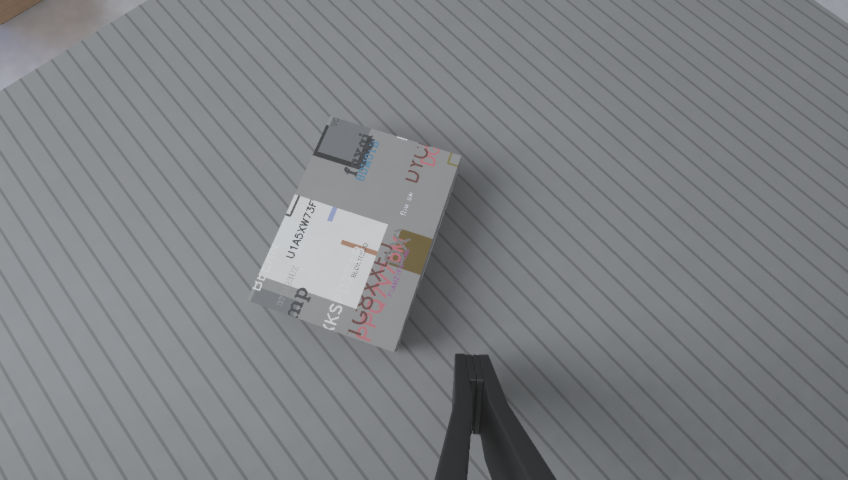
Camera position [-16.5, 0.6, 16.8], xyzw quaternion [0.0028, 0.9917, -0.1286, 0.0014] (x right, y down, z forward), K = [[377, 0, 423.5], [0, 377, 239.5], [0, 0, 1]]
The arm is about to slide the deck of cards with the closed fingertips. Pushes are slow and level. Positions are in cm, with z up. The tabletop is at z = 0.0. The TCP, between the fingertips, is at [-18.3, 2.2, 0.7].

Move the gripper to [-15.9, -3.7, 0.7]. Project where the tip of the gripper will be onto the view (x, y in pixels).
[411, 237]

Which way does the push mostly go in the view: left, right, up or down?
up

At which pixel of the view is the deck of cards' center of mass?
[362, 230]

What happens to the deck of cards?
It slides, and turns counterclockwise by about 15° (seen from above).

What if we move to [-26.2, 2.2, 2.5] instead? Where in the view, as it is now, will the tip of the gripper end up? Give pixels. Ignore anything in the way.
[697, 383]
